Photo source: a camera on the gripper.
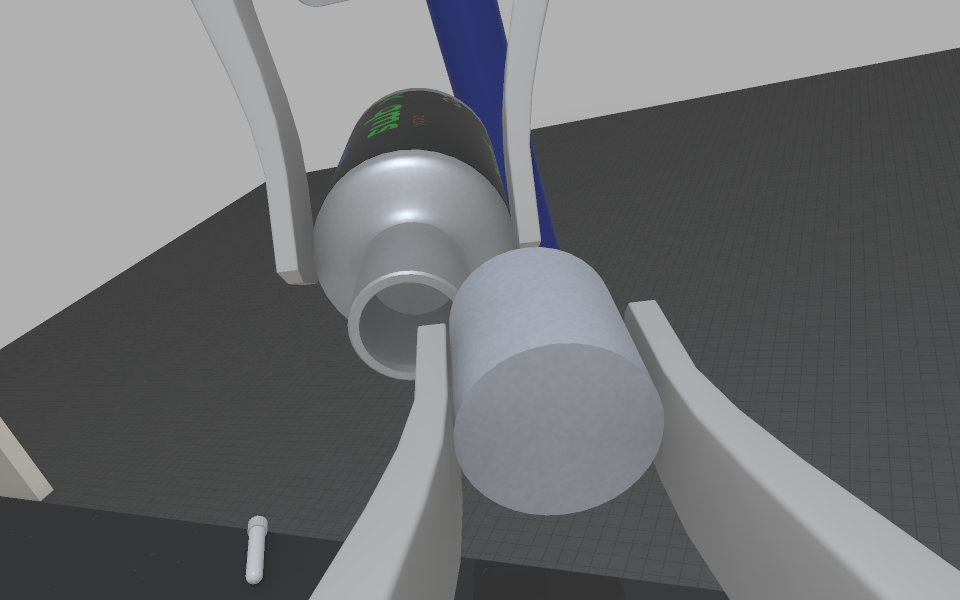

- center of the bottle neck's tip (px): (410, 328)
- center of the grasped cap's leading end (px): (531, 322)
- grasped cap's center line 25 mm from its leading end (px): (557, 428)
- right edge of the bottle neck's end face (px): (473, 323)
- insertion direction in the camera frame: [-0.06, -0.45, 0.89]
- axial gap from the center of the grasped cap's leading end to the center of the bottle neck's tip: 4 mm
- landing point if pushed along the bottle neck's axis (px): (528, 310)
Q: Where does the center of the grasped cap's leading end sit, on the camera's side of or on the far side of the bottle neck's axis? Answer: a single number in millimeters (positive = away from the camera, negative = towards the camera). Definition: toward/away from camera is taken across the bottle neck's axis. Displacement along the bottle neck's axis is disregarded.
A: -1
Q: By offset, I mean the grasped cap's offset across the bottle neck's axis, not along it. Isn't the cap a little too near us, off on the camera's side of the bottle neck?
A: Yes
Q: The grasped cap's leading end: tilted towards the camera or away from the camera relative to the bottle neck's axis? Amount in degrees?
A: 0 deg
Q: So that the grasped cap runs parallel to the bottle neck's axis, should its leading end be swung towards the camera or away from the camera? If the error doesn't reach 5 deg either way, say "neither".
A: neither
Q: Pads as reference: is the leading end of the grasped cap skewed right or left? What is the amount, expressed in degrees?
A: 0 deg
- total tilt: 0 deg
